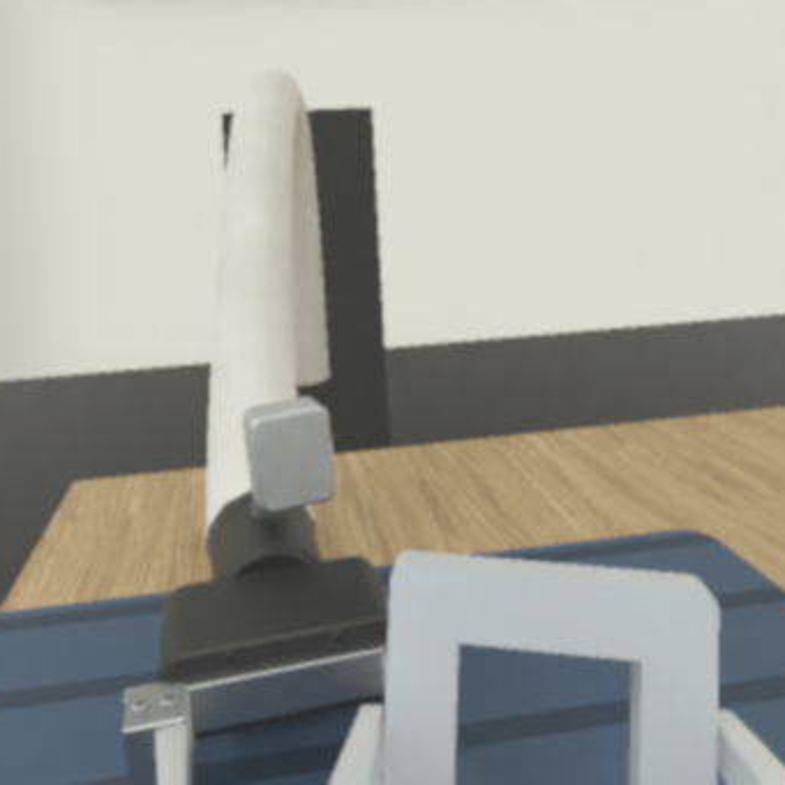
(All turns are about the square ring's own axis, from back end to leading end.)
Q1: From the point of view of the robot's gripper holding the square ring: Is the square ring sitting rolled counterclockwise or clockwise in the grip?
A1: Clockwise
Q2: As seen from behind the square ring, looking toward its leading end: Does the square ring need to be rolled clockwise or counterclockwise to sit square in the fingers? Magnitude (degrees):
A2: 4° counterclockwise
